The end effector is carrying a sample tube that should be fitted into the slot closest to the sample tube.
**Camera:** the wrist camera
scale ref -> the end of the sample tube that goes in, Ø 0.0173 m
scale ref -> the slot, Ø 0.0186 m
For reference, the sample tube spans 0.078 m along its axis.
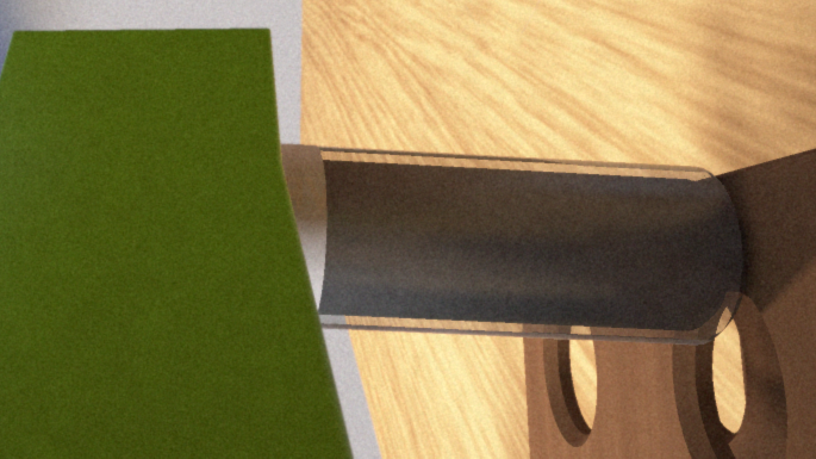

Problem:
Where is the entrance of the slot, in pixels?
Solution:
(723, 390)
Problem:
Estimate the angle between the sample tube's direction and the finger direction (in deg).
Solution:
90.2°
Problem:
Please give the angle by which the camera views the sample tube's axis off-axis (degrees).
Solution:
60.9°
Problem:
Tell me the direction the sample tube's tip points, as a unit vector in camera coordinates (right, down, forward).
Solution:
[1.00, 0.06, 0.05]
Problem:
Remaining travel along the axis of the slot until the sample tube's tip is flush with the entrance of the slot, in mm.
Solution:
0.8 mm
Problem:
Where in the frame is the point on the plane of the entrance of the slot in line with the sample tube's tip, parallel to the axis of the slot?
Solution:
(709, 255)
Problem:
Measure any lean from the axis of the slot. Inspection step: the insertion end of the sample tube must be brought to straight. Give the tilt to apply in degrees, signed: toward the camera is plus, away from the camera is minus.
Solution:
4.3°
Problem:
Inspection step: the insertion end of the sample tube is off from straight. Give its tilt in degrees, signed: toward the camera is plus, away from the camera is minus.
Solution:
-4.3°
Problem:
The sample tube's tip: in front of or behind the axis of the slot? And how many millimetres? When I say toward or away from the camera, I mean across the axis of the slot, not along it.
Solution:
0.0 mm
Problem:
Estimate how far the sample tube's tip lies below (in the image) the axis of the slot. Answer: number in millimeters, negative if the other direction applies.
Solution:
-12.8
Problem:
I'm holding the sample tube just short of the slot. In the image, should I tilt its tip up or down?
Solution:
Up
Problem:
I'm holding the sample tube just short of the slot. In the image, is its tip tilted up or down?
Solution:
Down
